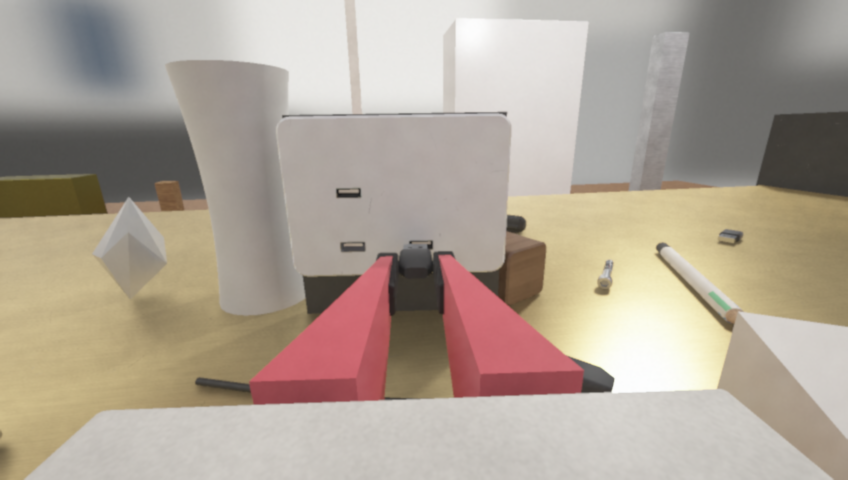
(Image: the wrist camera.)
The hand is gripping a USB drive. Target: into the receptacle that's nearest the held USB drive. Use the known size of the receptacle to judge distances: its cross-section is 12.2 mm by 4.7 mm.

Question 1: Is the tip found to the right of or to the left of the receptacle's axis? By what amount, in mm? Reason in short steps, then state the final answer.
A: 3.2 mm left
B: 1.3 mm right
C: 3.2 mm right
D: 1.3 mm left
Tip at x=415, y=248, receptacle at x=421, y=245
Gap along the axis ≈ 4.0 mm
Pushed straight in, it lands at x=415, y=245
Its miss has a component of 6.2 px left
Scale that way ≈ 1.91 px/mm
Offset = 6.2 / 1.91 = 3.2 mm
Answer: A
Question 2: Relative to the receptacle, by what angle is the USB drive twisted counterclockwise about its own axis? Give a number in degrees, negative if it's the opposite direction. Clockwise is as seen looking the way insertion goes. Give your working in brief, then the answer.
Across its tip, its midline runs from x=403, y=248 to x=426, y=247
Matched to the receptacle, that would run from x=403, y=248 to x=426, y=247
So it's rolled about 0°
Answer: 0
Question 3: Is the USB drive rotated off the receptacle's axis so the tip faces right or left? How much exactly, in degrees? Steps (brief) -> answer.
Tip at x=415, y=248
30 mm back along its center line: x=415, y=270
If it were straight, that would be at x=415, y=270
The difference has a component of 0.2 px right
At about 2.32 px/mm, that's 0.2 / 2.32 = 0.1 mm
Its tail end leans asin(0.1 / 30) = 0° that way
Answer: 0°
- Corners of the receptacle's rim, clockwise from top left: x=409, y=241, x=433, y=240, x=433, y=249, x=409, y=249
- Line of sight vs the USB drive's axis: 19°
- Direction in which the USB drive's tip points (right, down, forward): [-0.03, -0.30, 0.95]
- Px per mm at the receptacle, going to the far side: 1.8
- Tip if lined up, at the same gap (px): x=421, y=247
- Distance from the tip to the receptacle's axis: 3.2 mm
